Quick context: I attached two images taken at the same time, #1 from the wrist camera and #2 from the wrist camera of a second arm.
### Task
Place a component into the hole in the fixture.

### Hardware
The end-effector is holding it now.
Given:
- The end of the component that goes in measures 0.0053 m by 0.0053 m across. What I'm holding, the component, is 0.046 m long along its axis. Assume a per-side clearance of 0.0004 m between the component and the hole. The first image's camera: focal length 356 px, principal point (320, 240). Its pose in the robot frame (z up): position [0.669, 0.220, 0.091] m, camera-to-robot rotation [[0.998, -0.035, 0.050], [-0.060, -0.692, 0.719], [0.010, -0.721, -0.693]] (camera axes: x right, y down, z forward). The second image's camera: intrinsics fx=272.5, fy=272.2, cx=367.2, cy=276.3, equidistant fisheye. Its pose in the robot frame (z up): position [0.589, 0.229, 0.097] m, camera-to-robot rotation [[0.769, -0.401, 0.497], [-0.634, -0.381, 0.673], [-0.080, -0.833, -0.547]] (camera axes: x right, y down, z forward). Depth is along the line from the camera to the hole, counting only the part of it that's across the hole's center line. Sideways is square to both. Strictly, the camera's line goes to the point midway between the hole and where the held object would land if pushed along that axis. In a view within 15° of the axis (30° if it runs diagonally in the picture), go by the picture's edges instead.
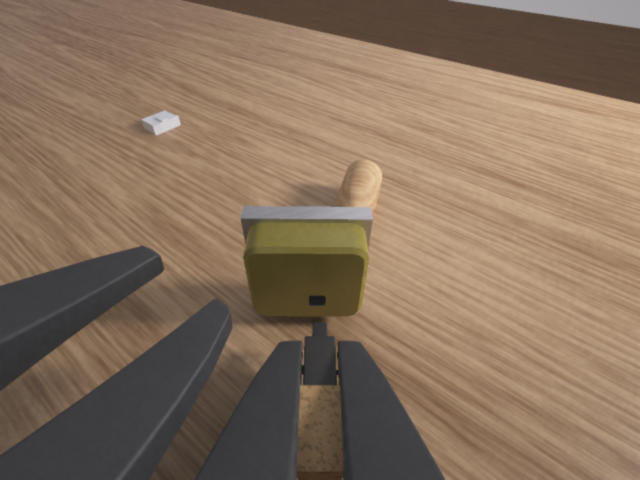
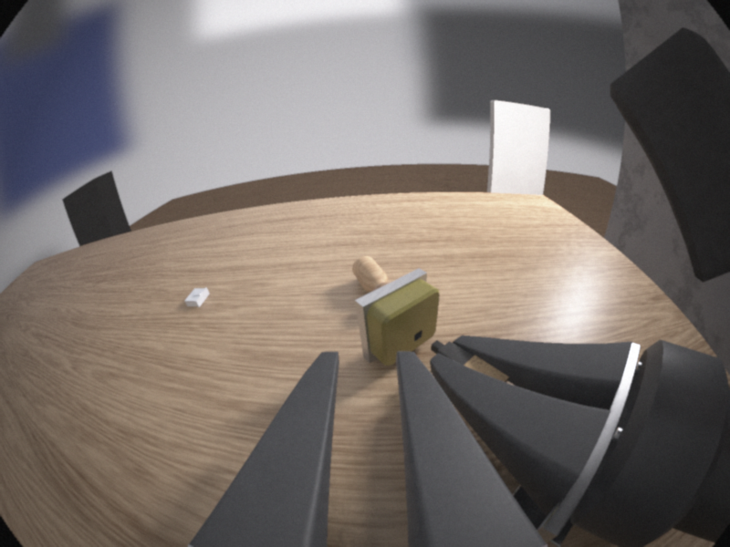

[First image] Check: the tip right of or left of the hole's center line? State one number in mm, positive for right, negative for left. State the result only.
+1.1
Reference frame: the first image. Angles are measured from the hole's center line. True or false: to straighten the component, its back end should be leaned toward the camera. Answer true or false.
false
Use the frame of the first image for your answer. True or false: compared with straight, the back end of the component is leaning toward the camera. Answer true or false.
true
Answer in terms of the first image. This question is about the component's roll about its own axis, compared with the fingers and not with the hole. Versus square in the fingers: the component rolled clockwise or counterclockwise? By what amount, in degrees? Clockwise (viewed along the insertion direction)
Hard to tell from this view: probably between 9° clockwise and 19° counterclockwise. I'd look again from closer, or from another side.
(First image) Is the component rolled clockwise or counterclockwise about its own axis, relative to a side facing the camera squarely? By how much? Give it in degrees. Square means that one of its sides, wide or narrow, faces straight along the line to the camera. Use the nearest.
Hard to tell from this view: somewhere between 14° clockwise and 14° counterclockwise. A closer look or another angle would help.
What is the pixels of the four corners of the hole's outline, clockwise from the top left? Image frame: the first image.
(309, 295), (325, 295), (324, 305), (309, 305)
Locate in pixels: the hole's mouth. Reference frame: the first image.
(317, 300)
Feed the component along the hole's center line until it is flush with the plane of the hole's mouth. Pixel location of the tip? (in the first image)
(320, 299)
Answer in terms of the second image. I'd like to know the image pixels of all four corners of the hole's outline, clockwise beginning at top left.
(414, 334), (422, 329), (421, 336), (414, 341)
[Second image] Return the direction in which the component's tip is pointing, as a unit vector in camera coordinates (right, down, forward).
[-0.58, -0.35, 0.74]
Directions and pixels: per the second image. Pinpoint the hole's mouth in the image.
(418, 335)
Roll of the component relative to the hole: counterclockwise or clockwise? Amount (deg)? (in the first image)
Unclear from this view: somewhere between 11° clockwise and 17° counterclockwise. A closer look or another angle would help.
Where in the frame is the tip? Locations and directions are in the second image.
(433, 345)
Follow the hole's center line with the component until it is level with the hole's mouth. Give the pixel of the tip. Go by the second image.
(419, 334)
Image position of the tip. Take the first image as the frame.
(320, 326)
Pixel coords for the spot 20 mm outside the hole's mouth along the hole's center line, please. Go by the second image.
(443, 354)
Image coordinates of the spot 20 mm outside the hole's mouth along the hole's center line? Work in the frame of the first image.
(316, 349)
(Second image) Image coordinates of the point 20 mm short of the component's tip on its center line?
(461, 363)
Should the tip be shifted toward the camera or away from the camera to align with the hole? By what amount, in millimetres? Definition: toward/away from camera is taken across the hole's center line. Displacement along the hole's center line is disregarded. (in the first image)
Away, 0.5 mm
